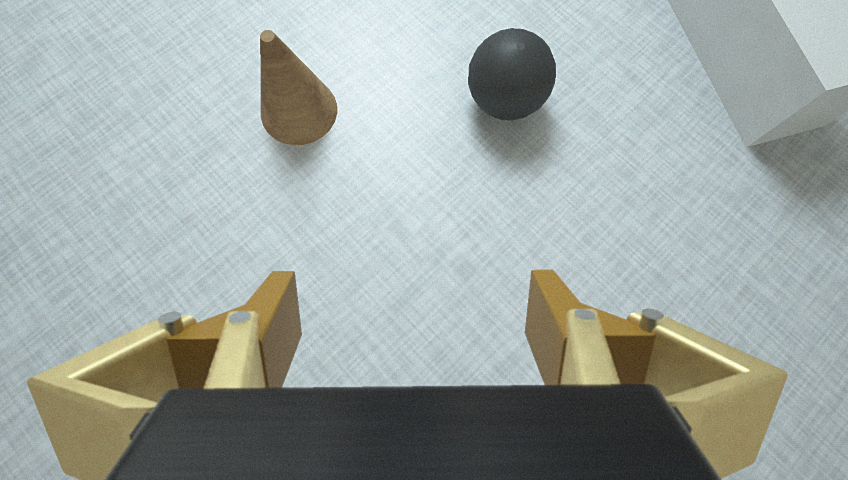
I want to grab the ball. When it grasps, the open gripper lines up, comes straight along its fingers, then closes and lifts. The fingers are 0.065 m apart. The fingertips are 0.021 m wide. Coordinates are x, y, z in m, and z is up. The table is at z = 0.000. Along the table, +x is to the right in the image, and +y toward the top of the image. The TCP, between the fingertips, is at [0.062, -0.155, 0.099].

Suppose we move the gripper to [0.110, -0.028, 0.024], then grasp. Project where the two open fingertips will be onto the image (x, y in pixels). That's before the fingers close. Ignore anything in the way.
[446, 78] and [573, 78]

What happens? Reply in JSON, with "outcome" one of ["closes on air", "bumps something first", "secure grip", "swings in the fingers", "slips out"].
{"outcome": "secure grip"}

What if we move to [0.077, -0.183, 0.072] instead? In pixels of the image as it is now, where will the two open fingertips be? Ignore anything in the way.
[358, 403] and [560, 401]

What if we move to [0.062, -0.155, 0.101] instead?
[296, 303] and [529, 301]

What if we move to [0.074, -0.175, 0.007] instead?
[367, 380] and [510, 378]
